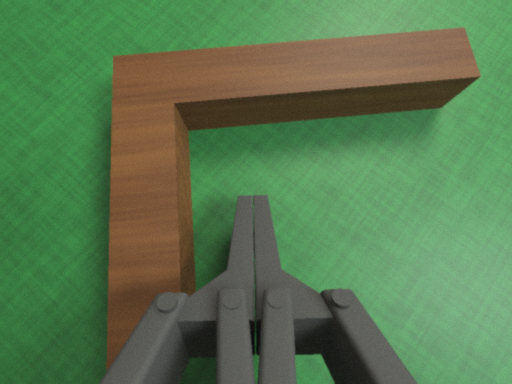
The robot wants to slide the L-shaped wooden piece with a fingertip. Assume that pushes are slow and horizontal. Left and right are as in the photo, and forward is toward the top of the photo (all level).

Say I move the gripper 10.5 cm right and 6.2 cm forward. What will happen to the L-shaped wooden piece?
It slides along with almost no turn.
